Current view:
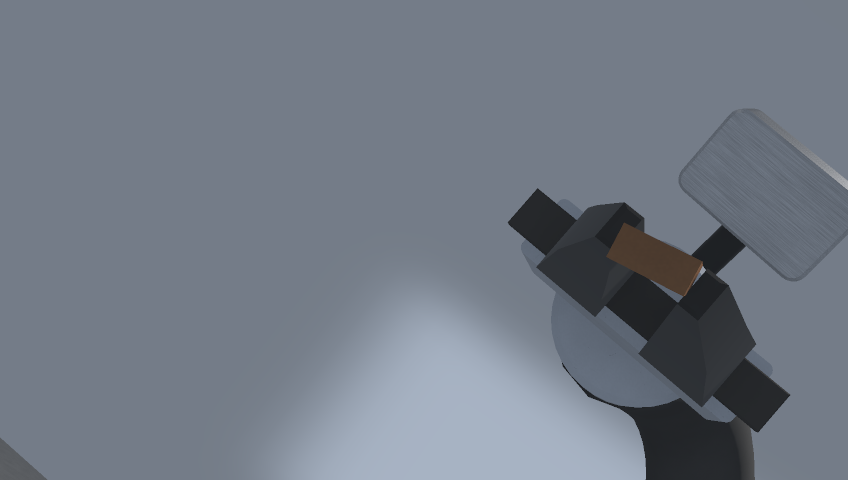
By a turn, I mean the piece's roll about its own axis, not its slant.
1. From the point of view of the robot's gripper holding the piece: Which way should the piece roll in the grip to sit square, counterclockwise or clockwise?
counterclockwise
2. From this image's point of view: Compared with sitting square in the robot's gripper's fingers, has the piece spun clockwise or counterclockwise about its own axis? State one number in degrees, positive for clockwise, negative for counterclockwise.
-12
